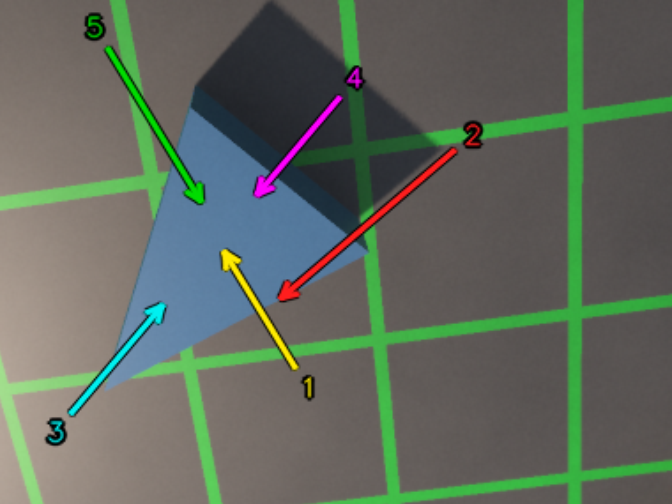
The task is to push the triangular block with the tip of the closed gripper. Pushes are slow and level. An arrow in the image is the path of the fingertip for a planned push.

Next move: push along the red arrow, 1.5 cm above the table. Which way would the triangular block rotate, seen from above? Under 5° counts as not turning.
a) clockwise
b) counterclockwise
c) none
a
